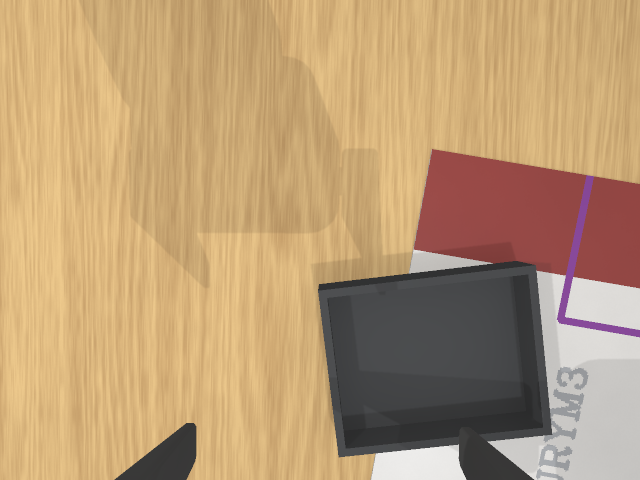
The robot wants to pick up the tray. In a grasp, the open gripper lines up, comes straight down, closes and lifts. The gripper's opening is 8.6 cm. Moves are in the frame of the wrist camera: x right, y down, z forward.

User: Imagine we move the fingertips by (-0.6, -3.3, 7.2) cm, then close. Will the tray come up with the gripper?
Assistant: Yes.

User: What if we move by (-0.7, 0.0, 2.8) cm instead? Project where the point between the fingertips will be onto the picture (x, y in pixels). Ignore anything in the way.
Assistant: (308, 406)

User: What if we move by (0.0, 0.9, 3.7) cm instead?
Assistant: (325, 418)

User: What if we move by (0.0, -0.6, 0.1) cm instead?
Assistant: (326, 422)

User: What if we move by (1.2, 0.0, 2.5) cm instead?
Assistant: (357, 409)

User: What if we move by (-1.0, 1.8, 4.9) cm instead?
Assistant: (302, 426)
